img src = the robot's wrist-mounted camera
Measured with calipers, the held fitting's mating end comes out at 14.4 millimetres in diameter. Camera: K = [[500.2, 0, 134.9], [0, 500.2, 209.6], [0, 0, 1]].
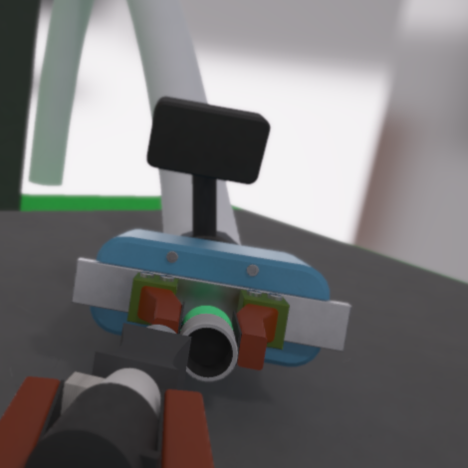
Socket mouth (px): (207, 352)

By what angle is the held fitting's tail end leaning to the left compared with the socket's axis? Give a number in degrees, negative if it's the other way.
+4.2

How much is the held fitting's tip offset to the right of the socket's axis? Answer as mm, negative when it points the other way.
-14.1

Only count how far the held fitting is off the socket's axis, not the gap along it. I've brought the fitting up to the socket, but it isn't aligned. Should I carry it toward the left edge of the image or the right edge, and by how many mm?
The right edge, 14.1 mm
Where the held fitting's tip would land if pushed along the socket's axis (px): (158, 347)
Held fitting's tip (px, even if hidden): (158, 348)

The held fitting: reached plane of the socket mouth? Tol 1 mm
Yes
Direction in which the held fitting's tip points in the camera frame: [0.20, -0.01, 0.98]
